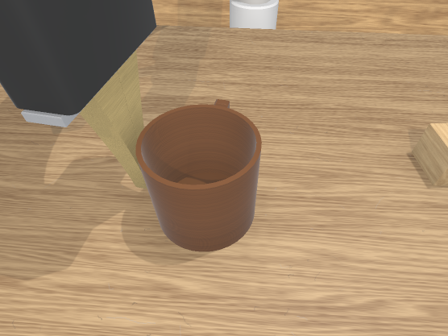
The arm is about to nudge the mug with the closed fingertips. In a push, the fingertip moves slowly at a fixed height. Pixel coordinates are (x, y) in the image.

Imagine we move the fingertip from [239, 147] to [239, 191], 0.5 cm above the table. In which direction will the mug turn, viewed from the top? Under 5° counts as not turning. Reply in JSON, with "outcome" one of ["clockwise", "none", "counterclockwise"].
{"outcome": "clockwise"}
